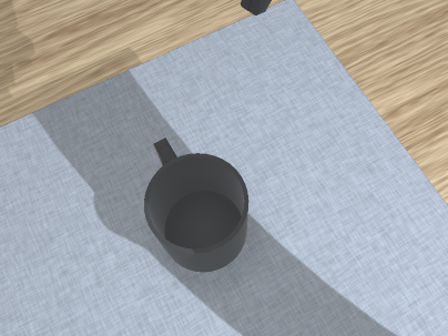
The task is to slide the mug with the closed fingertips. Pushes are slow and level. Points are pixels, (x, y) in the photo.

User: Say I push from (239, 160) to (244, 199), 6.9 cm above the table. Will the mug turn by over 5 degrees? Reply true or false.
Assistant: true

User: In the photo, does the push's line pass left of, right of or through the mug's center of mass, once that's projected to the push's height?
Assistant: Right of it

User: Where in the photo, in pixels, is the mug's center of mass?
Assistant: (198, 213)

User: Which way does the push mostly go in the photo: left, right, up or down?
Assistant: down
